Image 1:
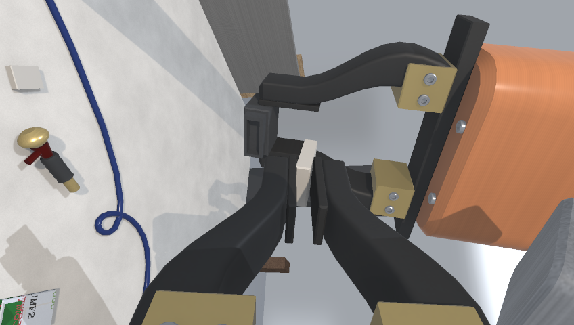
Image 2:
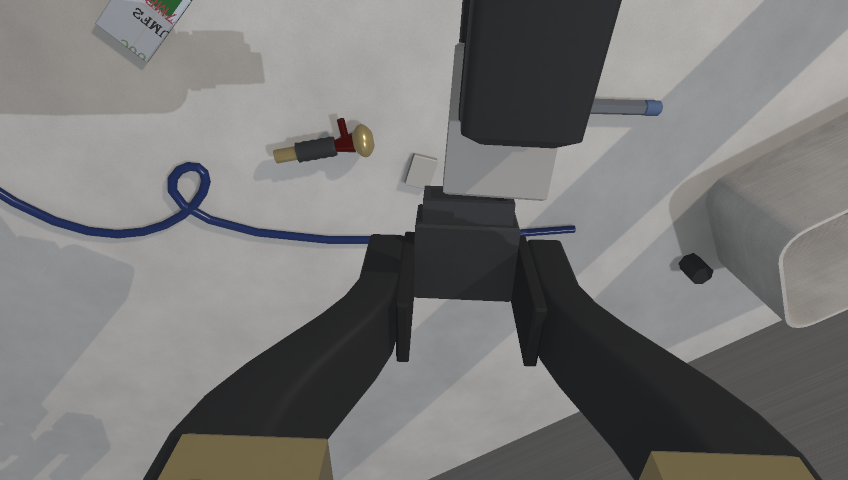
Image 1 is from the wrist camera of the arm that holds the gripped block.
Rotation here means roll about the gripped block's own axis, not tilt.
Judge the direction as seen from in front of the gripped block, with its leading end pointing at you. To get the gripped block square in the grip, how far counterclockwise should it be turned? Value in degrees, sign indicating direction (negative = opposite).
-0.3
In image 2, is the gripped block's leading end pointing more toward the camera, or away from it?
away
